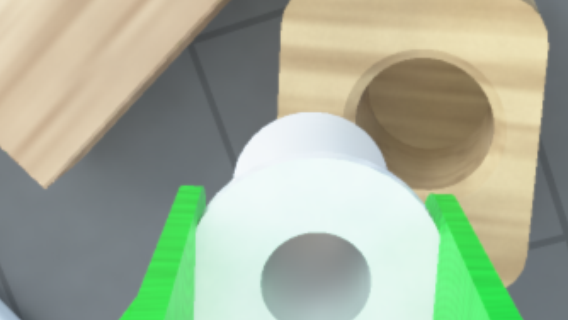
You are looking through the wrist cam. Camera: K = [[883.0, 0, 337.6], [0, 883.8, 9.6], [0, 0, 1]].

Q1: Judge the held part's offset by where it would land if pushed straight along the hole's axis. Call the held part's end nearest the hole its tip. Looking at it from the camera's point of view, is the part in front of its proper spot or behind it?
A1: behind
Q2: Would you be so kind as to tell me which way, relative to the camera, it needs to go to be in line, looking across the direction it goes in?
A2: Toward the camera
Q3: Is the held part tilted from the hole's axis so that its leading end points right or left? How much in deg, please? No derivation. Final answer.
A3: 11 degrees left
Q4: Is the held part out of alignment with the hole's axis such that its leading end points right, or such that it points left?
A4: left
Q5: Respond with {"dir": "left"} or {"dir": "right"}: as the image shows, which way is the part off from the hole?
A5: {"dir": "left"}
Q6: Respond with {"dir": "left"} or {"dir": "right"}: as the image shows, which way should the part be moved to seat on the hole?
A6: {"dir": "right"}
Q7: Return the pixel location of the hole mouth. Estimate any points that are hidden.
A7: [423, 128]
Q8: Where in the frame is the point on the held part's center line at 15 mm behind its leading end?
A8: [313, 232]
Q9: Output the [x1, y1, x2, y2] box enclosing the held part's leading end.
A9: [233, 112, 388, 257]
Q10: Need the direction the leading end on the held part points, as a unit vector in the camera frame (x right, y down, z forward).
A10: [-0.05, -0.21, 0.98]
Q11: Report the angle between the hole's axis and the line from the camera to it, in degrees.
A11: 19
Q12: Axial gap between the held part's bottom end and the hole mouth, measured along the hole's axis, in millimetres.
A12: 18.9 mm
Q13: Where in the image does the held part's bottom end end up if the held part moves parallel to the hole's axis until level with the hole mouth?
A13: [330, 142]
